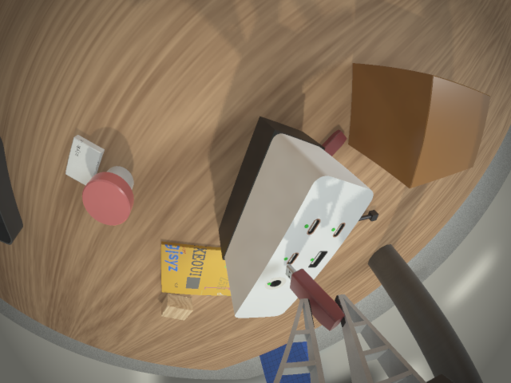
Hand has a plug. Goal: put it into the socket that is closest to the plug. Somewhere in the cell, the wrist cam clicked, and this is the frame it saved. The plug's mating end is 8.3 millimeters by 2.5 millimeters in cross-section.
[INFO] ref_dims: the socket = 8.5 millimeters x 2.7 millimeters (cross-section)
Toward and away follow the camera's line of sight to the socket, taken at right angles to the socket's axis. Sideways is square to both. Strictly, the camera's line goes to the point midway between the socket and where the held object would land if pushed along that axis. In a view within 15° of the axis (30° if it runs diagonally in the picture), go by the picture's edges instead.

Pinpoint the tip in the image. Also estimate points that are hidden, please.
(287, 268)

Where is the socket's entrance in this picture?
(292, 258)

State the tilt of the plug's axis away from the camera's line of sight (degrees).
61

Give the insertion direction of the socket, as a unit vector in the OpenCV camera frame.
[-0.22, -0.53, 0.82]

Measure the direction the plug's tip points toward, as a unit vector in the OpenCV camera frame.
[-0.48, -0.44, 0.76]

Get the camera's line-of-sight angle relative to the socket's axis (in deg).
56

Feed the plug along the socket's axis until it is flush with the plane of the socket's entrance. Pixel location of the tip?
(285, 264)

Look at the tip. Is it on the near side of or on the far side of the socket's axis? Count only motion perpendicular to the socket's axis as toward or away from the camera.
Far side

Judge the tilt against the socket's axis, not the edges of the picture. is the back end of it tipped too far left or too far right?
right

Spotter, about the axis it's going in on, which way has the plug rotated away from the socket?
Counterclockwise

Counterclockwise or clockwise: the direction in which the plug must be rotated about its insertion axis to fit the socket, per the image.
clockwise

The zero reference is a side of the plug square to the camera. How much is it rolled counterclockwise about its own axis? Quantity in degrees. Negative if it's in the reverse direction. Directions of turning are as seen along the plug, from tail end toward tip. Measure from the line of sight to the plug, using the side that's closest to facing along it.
-27
